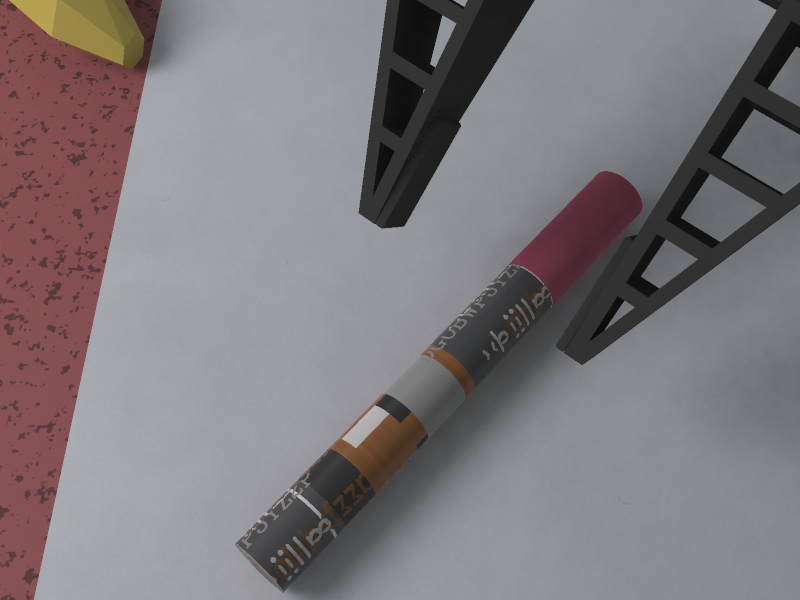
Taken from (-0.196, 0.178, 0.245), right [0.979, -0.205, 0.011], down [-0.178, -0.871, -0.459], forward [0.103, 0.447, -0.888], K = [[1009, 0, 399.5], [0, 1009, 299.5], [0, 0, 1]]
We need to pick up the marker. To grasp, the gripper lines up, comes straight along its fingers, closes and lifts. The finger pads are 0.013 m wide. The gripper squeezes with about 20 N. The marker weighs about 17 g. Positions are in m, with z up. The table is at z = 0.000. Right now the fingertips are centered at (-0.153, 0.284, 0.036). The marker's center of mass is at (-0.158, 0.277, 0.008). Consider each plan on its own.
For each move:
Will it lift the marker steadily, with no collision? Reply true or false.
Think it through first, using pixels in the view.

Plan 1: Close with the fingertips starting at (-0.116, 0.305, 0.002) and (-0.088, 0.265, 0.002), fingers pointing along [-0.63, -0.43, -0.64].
Open fingertips: (578, 253) and (722, 365)
Their height above the table: 0.002 m
Way in: a finger hits the marker at (623, 178).
Answer: false

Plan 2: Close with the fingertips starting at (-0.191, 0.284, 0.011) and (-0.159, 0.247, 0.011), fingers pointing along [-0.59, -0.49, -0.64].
Open fingertips: (321, 356) and (478, 471)
Their height above the table: 0.011 m
Way in: clear.
The fingers overlap it by 0.015 m from their tips.
Width at the pads: 0.015 m
Once gripped, the pads press on it about 5° from head-on.
Weight: about 17 g
Center of mass: (456, 362)
The pads can hold that.
Answer: true

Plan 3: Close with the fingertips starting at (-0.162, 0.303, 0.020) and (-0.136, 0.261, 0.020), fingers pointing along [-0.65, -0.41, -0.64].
Open fingertips: (420, 256) and (562, 383)
Their height above the table: 0.020 m
Way in: clear.
The fingers overlap it by 0.002 m from their tips.
They meet a corner or a slope.
That's too steep for friction to hold.
Answer: false
